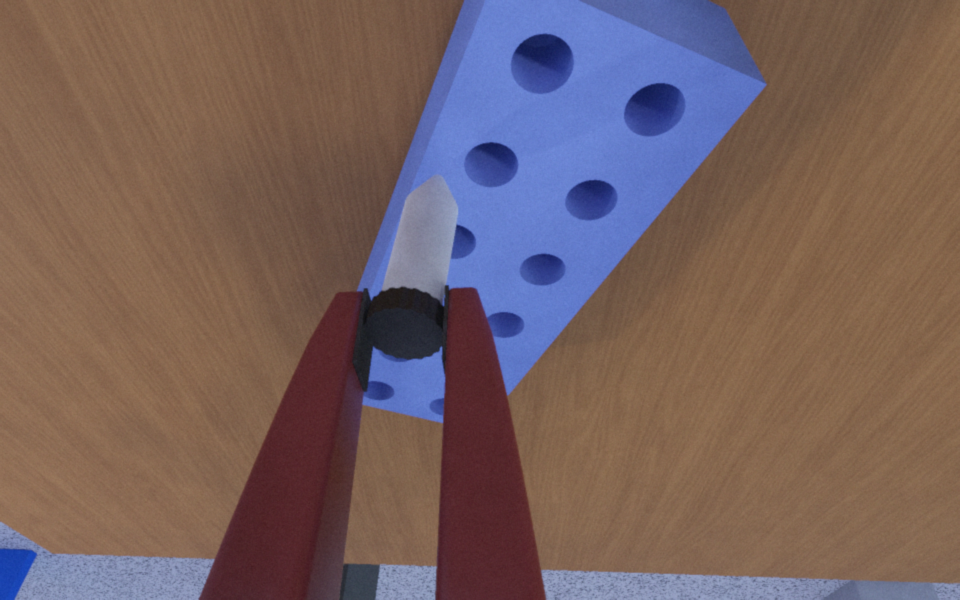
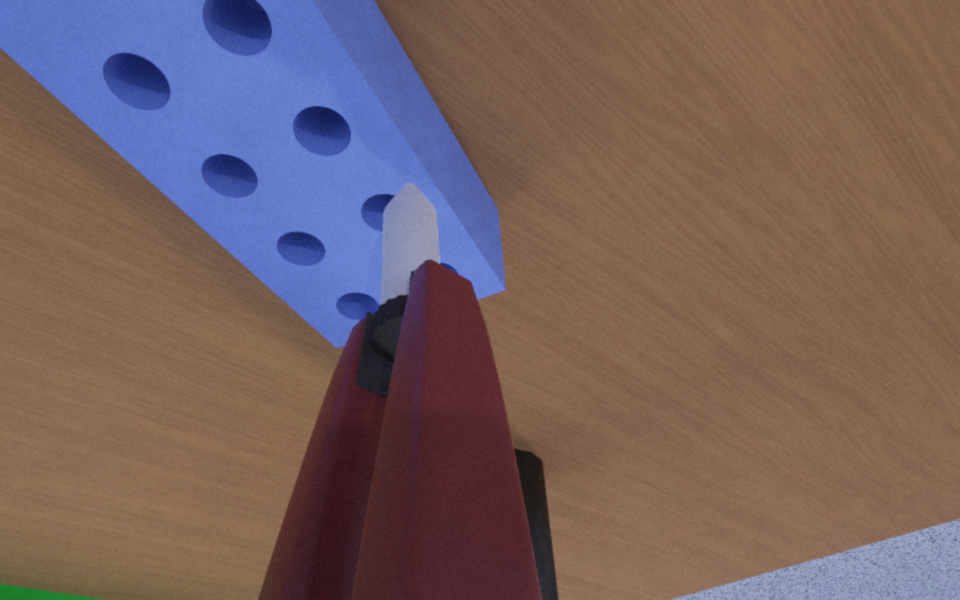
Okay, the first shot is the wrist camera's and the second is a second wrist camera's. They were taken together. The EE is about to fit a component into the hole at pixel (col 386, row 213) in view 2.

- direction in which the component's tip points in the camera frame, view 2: [-0.08, -0.73, 0.67]
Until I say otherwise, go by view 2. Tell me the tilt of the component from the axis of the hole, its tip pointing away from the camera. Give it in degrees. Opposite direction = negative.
2
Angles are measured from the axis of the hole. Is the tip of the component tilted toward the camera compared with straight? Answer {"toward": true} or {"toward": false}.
{"toward": false}
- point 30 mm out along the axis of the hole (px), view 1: (489, 233)
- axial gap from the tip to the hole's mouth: 4 mm
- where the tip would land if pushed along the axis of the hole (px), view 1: (438, 171)
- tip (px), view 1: (437, 179)
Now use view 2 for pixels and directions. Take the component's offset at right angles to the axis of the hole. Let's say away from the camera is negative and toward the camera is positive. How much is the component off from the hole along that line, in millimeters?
+15 mm
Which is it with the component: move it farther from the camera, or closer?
Move it farther from the camera, 15 mm.
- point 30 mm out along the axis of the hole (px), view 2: (379, 281)
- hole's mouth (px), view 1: (491, 165)
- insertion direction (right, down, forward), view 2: [-0.03, -0.75, 0.66]
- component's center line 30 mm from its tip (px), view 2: (411, 255)
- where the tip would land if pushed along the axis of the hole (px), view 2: (410, 179)
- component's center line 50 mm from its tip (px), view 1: (410, 304)
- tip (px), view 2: (409, 187)
